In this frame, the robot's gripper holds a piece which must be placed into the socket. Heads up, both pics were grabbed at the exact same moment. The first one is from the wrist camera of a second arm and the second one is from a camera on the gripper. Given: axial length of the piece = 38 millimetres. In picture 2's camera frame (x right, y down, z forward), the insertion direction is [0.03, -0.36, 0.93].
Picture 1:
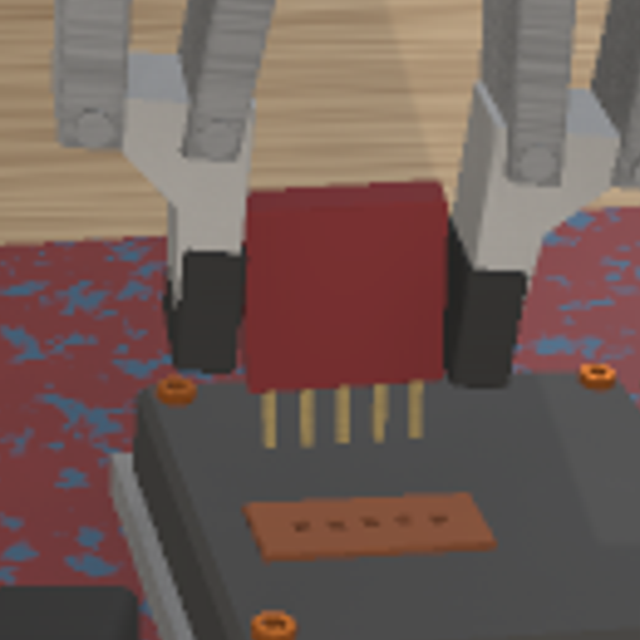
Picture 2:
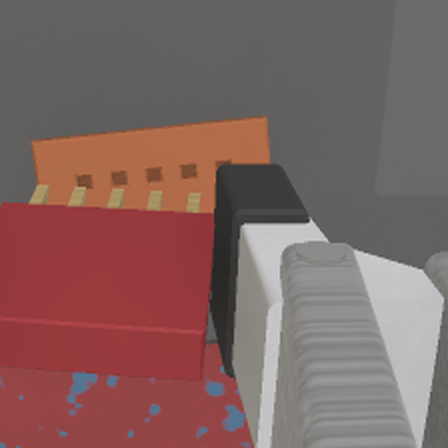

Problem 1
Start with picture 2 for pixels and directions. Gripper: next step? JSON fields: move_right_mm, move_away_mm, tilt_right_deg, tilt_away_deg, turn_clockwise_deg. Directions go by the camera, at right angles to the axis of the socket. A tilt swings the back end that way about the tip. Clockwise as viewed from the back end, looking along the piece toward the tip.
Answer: {"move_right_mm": 5.0, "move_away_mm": 1.9, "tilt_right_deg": 6, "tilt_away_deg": -4, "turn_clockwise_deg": -7}
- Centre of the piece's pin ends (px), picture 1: (342, 439)
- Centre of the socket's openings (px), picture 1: (370, 521)
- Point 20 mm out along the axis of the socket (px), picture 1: (385, 398)
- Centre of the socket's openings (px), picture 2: (153, 176)
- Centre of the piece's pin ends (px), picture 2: (118, 194)
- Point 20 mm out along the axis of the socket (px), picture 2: (157, 228)
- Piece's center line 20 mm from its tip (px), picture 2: (97, 265)
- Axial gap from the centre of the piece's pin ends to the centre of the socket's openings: 12 mm
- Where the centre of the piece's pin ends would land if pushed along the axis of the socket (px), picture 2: (119, 164)
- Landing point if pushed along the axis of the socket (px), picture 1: (334, 515)
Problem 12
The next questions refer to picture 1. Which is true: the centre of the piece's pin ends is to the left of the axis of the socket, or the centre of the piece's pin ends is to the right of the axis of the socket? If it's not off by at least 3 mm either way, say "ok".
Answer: Left
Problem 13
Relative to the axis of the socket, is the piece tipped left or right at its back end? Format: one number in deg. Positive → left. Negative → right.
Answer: 5
